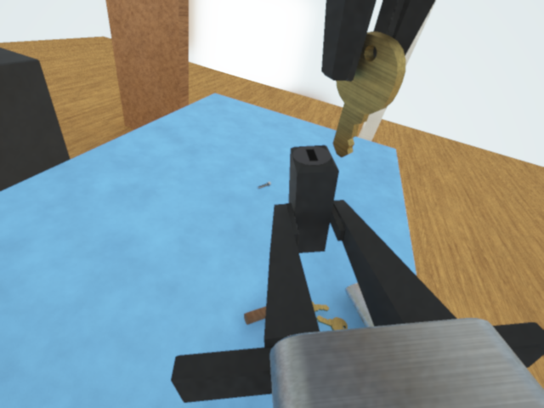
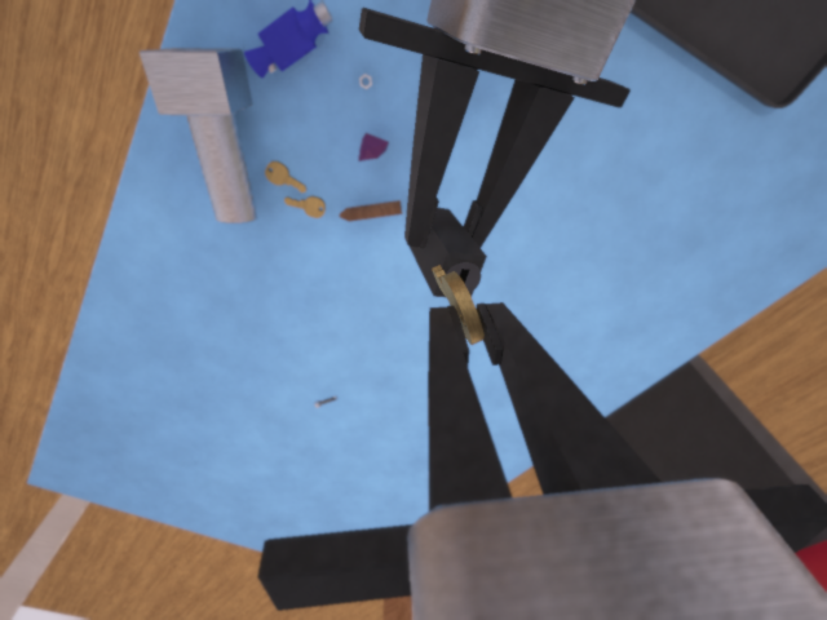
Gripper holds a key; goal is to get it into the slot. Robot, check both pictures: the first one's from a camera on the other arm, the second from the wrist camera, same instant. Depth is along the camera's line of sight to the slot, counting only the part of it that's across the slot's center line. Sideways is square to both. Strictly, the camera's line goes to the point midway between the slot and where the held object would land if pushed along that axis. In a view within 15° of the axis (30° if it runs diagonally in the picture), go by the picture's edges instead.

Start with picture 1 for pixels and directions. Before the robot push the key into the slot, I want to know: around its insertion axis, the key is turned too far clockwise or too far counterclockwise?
Too far counterclockwise
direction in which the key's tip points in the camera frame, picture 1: [-0.06, 0.64, 0.76]
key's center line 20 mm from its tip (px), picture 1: x=357, y=104
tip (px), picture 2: x=437, y=272
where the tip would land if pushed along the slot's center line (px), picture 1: x=341, y=156
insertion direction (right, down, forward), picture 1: [0.02, 0.75, 0.66]

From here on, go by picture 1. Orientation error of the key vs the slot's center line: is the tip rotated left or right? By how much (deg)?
left, 6°
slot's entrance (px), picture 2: x=461, y=280
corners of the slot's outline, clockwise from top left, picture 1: x=305, y=149, x=313, y=149, x=318, y=160, x=309, y=161
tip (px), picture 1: x=341, y=154

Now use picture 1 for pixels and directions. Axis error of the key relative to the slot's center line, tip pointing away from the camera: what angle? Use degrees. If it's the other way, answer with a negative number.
7

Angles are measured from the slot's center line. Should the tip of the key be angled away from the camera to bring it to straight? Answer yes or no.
no
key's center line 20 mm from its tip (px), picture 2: x=453, y=295

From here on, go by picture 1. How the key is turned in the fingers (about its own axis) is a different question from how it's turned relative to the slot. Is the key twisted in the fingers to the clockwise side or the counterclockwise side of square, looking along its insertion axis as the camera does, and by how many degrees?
the counterclockwise side, 18 degrees

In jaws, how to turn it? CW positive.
+18°
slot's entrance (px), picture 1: x=311, y=155
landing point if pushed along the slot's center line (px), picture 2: x=436, y=271

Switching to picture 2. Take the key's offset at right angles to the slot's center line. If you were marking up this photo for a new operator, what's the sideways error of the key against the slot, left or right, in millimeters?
Left, 6.1 mm

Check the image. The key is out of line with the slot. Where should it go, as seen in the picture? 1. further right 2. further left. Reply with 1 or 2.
1
